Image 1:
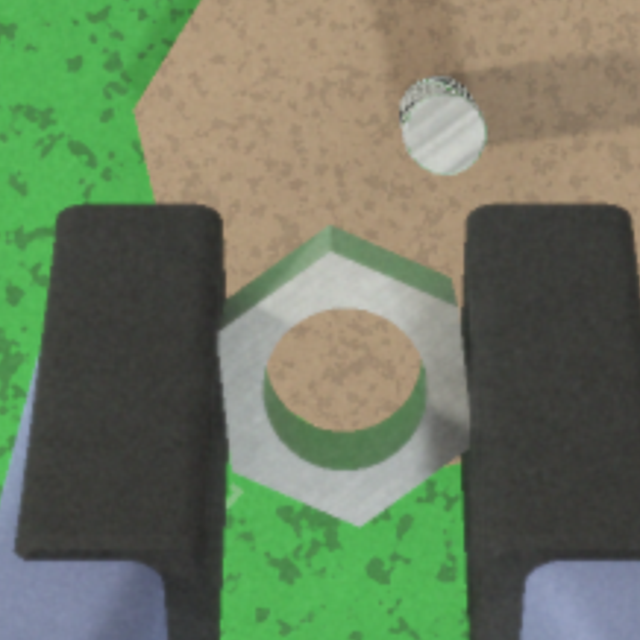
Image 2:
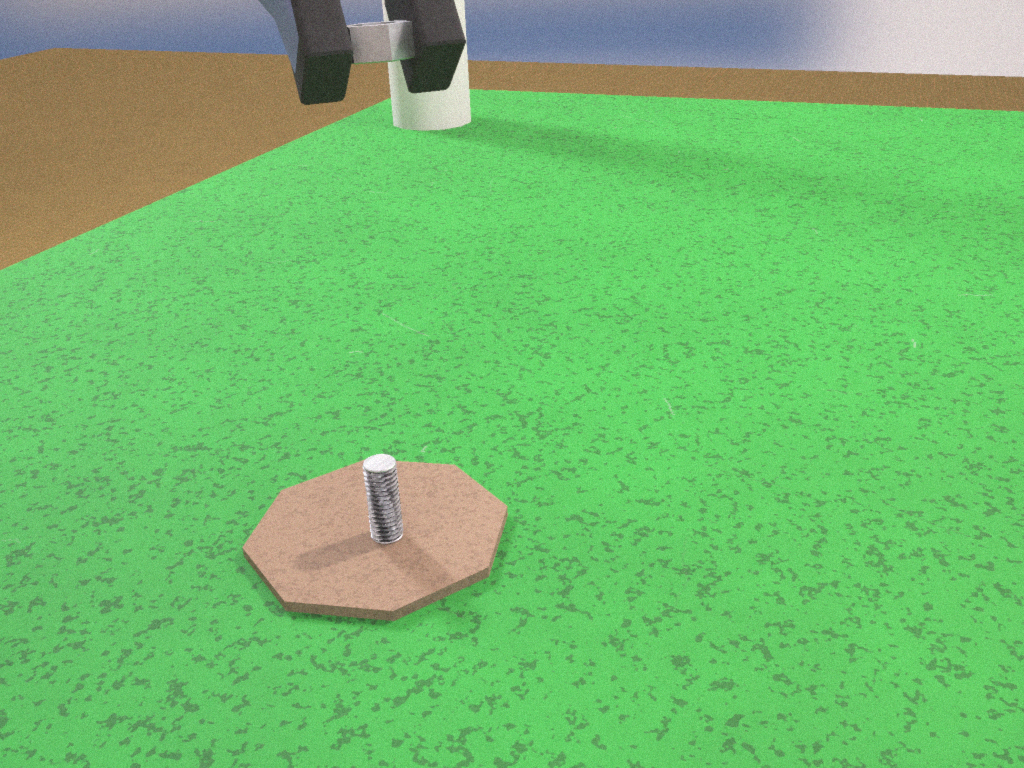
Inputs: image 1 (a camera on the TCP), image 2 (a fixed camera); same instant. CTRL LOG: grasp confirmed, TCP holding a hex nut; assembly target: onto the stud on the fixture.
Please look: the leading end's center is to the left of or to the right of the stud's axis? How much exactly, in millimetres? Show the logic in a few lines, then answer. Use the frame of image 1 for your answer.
Leading end at [343, 354], stud at [445, 134]
Gap along the axis ≈ 89.0 mm
Pushed straight on, it lands at [343, 169]
Its miss has a component of 101.7 px left
Scale that way ≈ 10.69 px/mm
Offset = 101.7 / 10.69 = 9.5 mm
Answer: left, 9.5 mm
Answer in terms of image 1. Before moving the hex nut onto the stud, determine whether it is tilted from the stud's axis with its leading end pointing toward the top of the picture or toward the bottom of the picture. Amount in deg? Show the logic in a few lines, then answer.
Leading end at [343, 354]
10 mm back along its center line: [345, 407]
If it were straight, that would be at [343, 391]
The difference has a component of 16.1 px toward the bottom of the picture
At about 19.63 px/mm, that's 16.1 / 19.63 = 0.8 mm
Its back end leans asin(0.8 / 10) = 5° that way, so its leading end points toward the top of the picture
Answer: up, 5°
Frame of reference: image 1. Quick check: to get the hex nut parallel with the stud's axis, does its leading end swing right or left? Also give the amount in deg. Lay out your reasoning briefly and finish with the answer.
Leading end at [343, 354]
10 mm back along its center line: [345, 407]
If it were straight, that would be at [343, 391]
The difference has a component of 2.3 px right
At about 19.44 px/mm, that's 2.3 / 19.44 = 0.1 mm
Its back end leans asin(0.1 / 10) = 1° that way, so its leading end points left
Answer: right, 1°
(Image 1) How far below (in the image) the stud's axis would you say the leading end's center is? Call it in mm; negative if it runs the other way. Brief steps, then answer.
Leading end at [343, 354], stud at [445, 134]
Gap along the axis ≈ 89.0 mm
Pushed straight on, it lands at [343, 169]
Its miss has a component of 35.3 px toward the bottom of the picture
Scale that way ≈ 10.73 px/mm
Offset = 35.3 / 10.73 = 3.3 mm
Answer: +3.3
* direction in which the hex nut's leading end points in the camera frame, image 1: [-0.01, -0.02, 1.00]
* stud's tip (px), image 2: [379, 462]
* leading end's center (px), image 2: [379, 60]
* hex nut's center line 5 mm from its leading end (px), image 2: [375, 33]
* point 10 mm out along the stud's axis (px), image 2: [375, 424]
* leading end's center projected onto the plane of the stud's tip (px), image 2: [414, 446]
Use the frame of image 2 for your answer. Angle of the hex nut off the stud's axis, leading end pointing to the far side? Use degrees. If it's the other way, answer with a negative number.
-4
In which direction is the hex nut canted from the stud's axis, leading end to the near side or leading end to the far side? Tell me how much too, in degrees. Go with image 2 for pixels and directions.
near side, 4°
